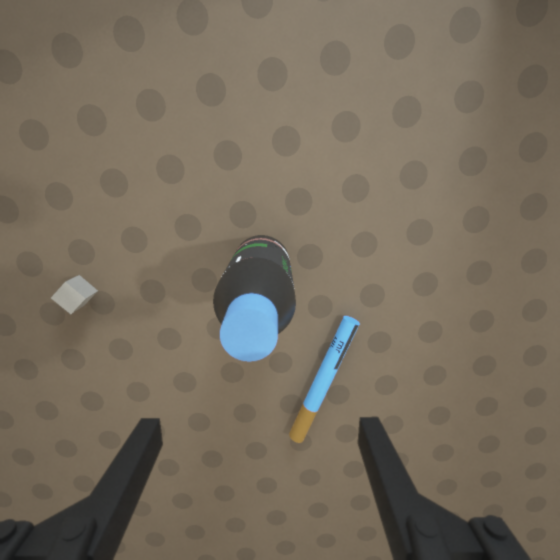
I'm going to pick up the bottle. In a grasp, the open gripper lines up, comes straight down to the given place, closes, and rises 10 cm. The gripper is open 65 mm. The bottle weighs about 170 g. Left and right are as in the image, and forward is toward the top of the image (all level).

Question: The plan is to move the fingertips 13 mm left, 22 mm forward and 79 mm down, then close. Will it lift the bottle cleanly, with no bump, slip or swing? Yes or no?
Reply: No

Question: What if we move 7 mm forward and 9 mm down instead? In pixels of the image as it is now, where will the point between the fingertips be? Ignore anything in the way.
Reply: (261, 395)

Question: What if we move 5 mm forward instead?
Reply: (259, 418)

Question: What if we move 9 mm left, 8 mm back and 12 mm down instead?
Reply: (238, 425)

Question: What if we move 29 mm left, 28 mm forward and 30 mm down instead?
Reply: (188, 316)

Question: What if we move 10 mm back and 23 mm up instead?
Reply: (256, 522)

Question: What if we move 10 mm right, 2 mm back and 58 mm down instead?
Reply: (285, 350)

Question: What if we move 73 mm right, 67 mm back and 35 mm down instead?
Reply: (415, 491)

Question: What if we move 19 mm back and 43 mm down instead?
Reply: (265, 398)
